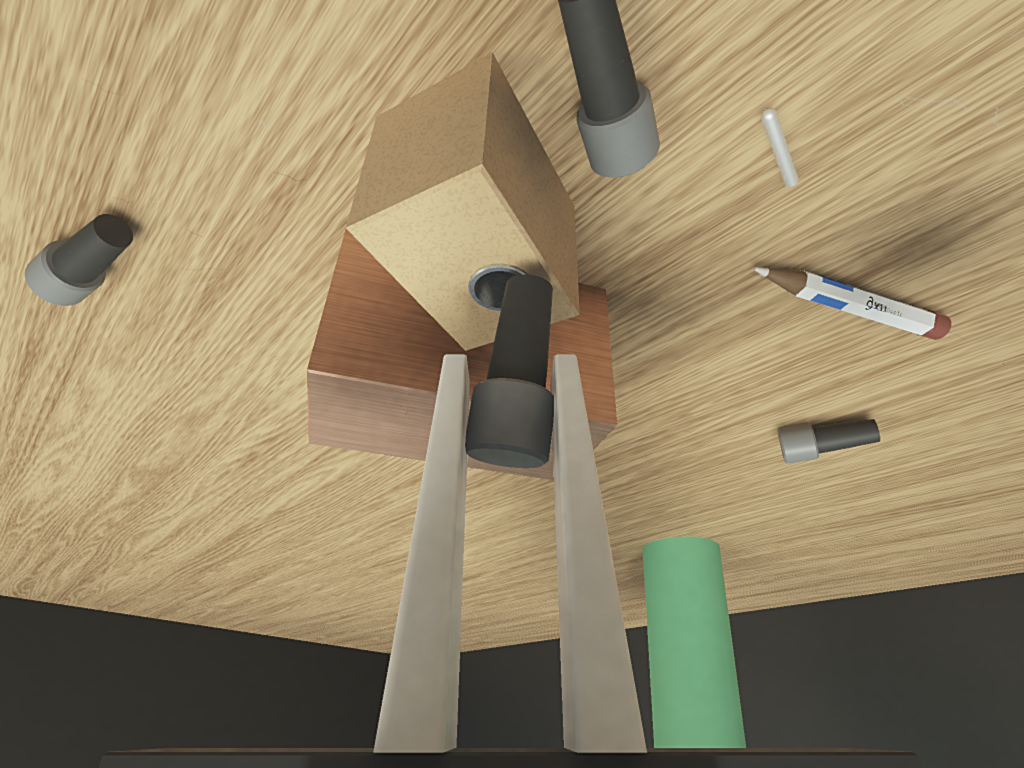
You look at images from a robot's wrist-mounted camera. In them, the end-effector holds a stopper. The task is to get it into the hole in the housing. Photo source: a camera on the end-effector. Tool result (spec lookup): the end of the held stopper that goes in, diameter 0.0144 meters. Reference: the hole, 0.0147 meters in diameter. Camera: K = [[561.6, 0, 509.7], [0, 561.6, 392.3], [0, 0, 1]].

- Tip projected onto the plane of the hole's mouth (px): (529, 274)

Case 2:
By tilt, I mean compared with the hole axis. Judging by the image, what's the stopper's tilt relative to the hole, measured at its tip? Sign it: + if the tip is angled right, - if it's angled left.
6°

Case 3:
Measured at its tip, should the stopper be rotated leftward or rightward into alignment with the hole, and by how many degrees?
Leftward, 6°
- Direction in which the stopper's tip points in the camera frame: [0.13, -0.94, 0.32]

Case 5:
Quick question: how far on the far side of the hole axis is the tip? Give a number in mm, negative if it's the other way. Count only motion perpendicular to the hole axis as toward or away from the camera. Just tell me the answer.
-6.5
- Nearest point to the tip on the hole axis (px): (500, 302)
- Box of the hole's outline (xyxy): [474, 271, 527, 308]
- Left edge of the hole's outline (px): (474, 289)
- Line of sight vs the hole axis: 47°
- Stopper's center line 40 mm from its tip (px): (508, 435)

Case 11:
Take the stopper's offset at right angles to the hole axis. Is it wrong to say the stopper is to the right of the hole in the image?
No
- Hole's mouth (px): (500, 290)
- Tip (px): (529, 286)

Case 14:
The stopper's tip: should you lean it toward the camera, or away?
away
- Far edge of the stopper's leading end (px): (529, 298)
